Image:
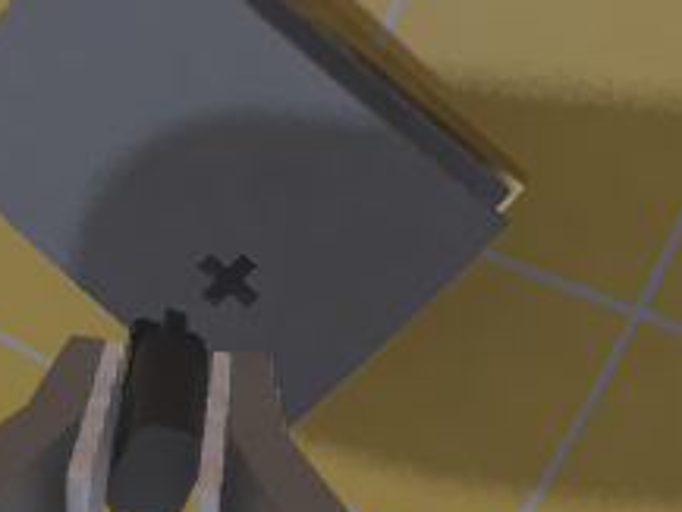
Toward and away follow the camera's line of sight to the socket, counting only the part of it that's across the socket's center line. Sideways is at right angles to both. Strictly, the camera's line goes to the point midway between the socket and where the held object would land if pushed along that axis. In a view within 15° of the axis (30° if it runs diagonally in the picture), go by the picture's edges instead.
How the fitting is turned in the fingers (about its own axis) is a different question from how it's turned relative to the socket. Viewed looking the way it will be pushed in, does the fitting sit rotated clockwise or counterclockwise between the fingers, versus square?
clockwise
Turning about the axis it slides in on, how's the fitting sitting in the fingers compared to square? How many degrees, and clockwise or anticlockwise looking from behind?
15 degrees clockwise
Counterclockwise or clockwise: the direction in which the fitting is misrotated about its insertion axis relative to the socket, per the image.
counterclockwise
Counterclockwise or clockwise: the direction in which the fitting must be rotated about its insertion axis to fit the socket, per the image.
clockwise
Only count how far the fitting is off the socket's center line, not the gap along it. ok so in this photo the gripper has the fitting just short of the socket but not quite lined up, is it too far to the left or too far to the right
too far to the left
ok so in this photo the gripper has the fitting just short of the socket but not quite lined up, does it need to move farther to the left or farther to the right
farther to the right
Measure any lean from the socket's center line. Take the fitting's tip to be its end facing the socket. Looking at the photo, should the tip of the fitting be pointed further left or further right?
It should be pointed further right.
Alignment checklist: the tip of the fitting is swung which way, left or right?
left
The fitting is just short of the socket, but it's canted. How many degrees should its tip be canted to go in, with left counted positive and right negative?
-13°
